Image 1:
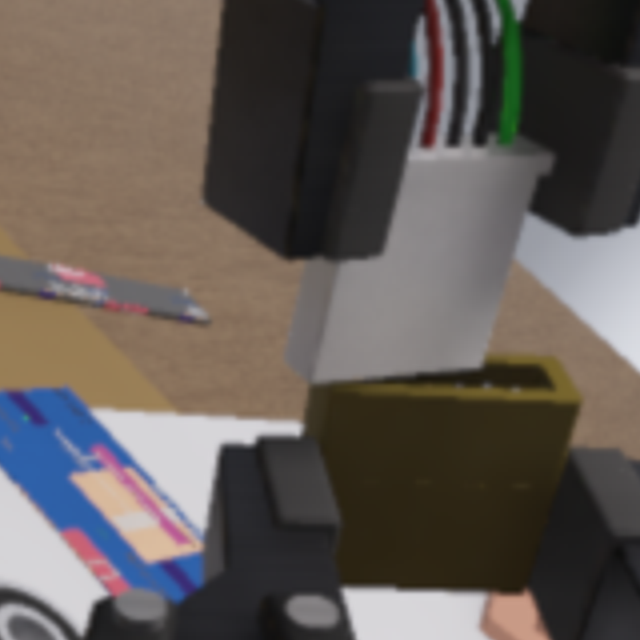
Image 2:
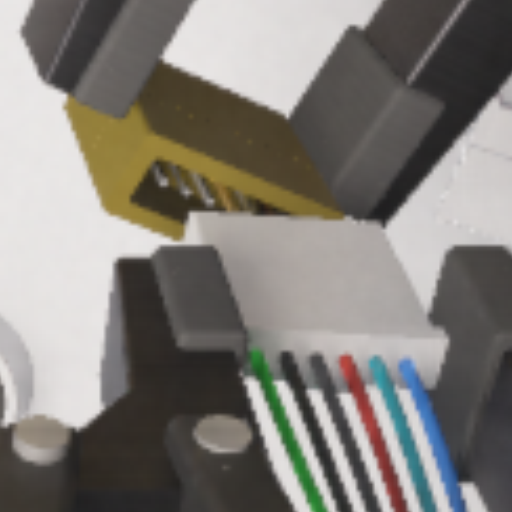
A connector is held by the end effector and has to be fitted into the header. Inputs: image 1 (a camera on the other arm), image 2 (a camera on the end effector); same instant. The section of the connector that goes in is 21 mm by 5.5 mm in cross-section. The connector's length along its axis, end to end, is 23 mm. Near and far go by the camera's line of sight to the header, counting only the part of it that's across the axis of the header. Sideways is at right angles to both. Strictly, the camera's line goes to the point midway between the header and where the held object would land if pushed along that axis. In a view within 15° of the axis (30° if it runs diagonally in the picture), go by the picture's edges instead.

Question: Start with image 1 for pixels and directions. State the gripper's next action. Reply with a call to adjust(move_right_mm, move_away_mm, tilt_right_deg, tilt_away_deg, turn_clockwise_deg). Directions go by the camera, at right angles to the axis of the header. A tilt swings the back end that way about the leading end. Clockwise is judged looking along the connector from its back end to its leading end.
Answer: adjust(6.5, 2.3, -2, -2, 21)
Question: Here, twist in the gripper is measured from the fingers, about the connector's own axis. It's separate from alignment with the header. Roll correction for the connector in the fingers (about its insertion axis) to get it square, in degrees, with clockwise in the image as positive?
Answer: -4°
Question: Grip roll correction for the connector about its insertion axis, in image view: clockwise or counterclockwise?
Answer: counterclockwise
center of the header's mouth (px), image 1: [447, 373]
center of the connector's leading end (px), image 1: [382, 365]
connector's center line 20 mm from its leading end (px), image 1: [431, 176]
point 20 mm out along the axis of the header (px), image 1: [492, 187]
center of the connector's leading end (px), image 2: [280, 237]
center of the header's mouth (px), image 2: [225, 213]
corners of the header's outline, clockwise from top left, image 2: [156, 156], [321, 225], [290, 268], [126, 201]
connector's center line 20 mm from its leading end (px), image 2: [323, 342]
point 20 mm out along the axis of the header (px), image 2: [275, 316]
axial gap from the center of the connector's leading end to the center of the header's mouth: 1 mm
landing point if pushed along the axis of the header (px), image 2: [278, 234]
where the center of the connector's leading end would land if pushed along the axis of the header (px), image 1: [381, 371]
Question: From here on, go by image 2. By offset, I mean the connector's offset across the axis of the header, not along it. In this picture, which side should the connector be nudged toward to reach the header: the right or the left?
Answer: It should be nudged toward the left.
